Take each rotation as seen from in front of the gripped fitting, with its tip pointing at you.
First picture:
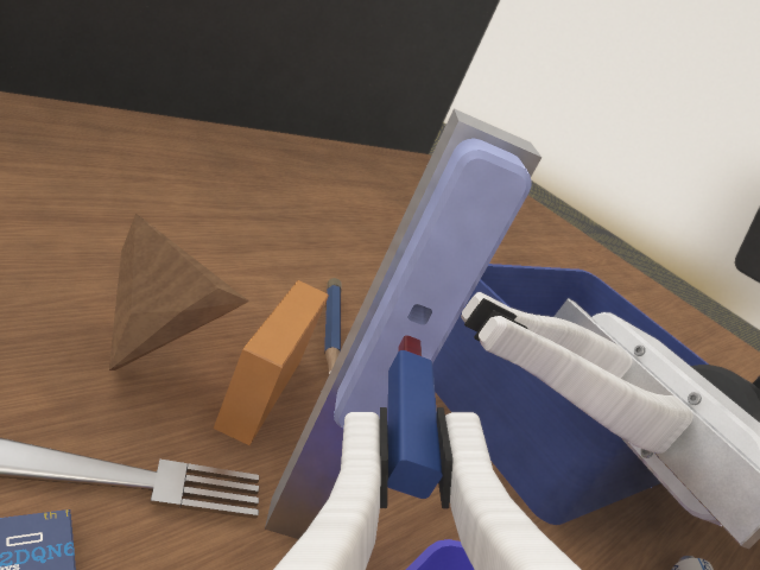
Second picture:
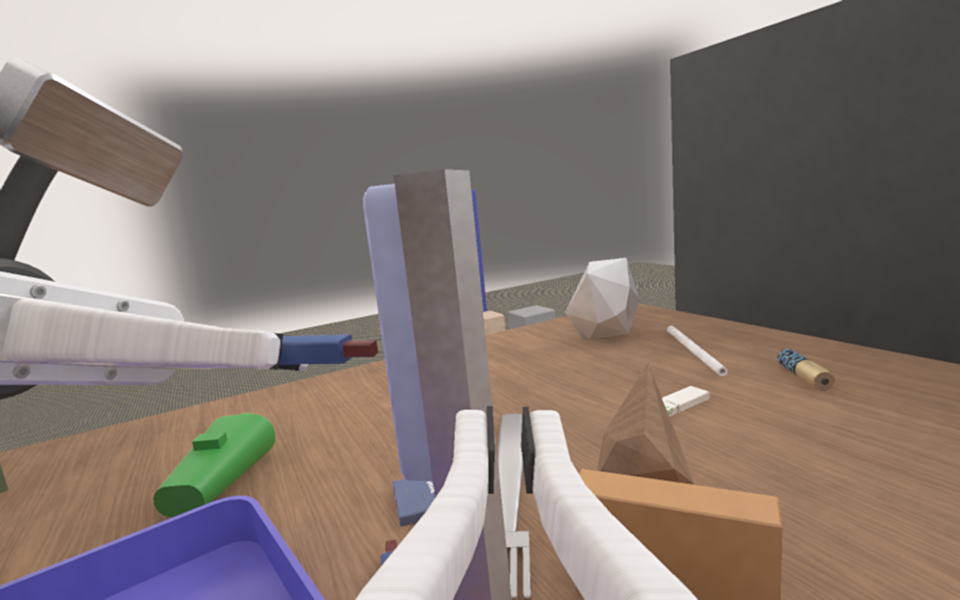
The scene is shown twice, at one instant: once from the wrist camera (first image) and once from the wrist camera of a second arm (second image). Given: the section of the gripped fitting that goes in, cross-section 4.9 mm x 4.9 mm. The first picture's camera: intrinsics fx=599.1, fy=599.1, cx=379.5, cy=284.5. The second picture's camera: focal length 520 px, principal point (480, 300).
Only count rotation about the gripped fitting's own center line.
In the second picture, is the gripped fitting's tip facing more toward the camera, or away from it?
toward
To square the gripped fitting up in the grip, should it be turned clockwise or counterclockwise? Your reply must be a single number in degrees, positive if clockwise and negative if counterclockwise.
+22
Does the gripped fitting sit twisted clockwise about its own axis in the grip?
no
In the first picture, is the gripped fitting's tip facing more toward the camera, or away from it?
away
